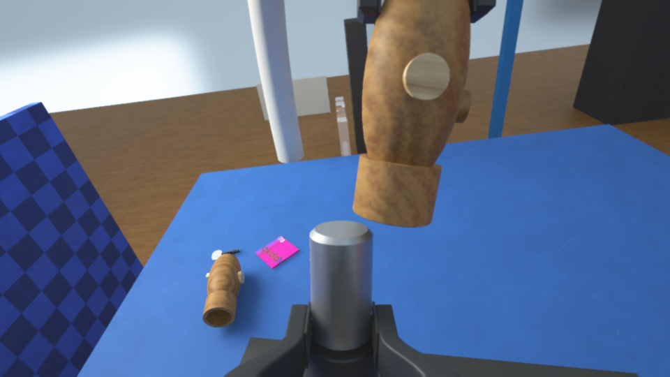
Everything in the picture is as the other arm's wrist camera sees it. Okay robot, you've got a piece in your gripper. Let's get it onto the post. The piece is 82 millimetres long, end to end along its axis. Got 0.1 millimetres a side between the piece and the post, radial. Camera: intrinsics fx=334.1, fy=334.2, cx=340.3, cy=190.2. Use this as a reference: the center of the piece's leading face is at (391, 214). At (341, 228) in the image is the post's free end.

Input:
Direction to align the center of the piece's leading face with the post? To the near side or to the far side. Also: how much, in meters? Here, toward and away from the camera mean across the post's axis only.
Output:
0.0094 m to the near side
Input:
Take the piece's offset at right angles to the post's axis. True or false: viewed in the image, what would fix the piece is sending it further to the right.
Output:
False
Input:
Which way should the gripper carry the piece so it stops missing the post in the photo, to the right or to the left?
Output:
It should carry it to the left.
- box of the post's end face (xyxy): [314, 220, 367, 237]
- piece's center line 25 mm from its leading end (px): (401, 152)
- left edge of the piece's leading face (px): (352, 208)
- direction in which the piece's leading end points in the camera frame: [-0.12, 0.97, 0.21]
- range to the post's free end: 12.8 cm
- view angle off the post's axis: 71°
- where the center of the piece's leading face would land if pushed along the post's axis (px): (391, 222)
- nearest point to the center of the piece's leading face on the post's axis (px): (341, 220)
